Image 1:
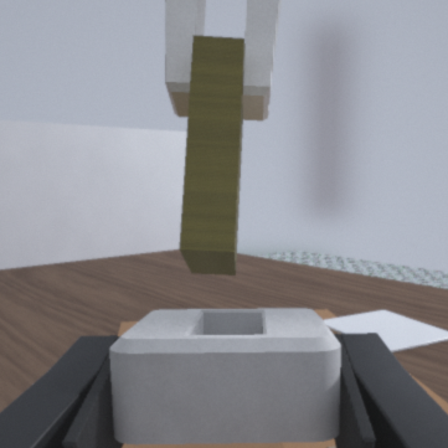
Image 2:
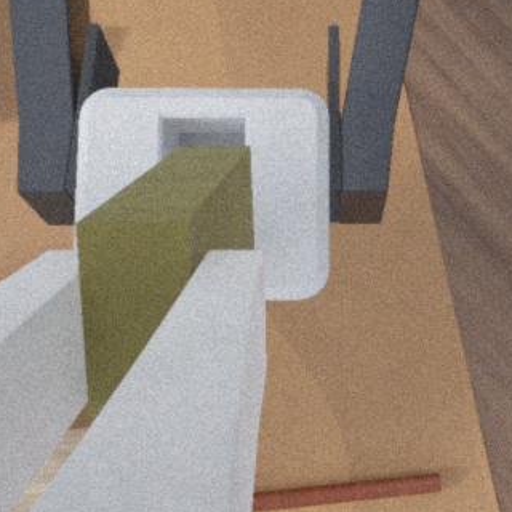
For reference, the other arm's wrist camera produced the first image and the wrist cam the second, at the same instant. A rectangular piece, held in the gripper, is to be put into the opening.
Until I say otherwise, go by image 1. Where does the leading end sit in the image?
(210, 263)
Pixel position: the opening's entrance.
(229, 320)
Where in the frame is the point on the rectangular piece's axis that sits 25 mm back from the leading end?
(215, 169)
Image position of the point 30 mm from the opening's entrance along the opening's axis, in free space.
(227, 195)
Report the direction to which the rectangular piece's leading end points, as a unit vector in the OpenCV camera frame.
[-0.04, 0.99, -0.15]
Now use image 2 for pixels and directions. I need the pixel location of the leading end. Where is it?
(218, 222)
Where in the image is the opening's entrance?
(202, 196)
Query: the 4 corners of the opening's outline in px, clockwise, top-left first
(162, 116), (245, 116), (243, 277), (157, 278)
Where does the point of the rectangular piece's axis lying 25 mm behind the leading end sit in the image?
(189, 265)
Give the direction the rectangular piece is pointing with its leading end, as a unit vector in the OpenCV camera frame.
[0.00, -0.14, 0.99]
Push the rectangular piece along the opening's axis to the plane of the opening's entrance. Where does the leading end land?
(226, 226)
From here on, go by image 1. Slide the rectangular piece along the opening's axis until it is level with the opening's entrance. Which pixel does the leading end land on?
(211, 316)
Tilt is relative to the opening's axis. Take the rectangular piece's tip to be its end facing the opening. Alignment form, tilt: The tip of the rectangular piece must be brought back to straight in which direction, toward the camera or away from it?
The tip must be brought back 16.7° away from the camera.
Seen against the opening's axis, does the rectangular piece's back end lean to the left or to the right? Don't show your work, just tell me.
Right
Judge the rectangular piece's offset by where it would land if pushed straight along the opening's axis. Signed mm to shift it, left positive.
-4.4 mm
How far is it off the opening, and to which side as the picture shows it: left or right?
4.4 mm to the left
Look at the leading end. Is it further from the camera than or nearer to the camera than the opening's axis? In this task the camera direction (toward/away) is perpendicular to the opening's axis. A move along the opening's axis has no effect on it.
Further
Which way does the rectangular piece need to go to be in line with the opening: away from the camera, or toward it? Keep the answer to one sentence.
It needs to go toward the camera.
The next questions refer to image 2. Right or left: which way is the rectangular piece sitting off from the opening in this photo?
right
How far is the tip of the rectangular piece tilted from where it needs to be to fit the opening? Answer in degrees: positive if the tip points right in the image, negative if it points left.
+2.6°
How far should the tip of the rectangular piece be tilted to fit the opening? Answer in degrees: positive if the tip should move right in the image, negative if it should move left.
-2.6°
